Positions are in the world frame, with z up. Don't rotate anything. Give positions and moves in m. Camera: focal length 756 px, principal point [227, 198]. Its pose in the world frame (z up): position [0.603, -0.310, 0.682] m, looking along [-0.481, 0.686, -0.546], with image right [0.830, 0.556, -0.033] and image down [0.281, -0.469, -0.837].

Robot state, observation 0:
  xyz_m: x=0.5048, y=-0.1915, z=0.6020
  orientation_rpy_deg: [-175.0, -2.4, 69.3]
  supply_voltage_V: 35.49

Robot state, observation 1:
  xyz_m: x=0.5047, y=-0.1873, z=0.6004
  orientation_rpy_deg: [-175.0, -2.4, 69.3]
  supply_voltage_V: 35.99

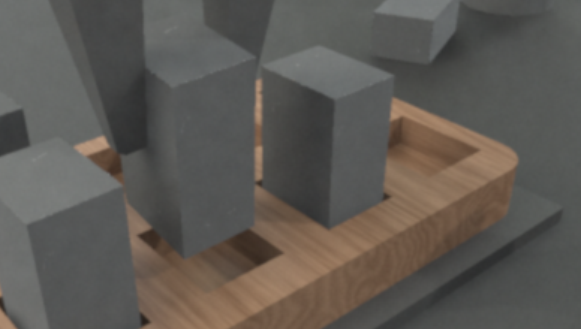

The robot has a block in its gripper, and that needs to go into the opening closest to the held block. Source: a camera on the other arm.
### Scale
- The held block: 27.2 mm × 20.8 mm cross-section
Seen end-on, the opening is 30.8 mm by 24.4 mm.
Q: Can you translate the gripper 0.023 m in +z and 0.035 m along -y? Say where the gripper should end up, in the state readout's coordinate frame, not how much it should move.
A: x=0.5047, y=-0.2223, z=0.6234
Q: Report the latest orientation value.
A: [-175.0, -2.4, 69.3]
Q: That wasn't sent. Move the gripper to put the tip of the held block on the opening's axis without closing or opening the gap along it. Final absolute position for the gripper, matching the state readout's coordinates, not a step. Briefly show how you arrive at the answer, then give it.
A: Now at x=0.5047, y=-0.1873, z=0.6004
Move by x=0.0053, y=0.0005, z=0.0000
x: 0.5047 + 0.0053 = 0.5100
y: -0.1873 + 0.0005 = -0.1868
z: 0.6004 + 0.0000 = 0.6004
Answer: x=0.5100, y=-0.1868, z=0.6004
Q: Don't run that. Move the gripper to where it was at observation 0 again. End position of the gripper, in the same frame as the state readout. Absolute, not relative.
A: x=0.5048, y=-0.1915, z=0.6020
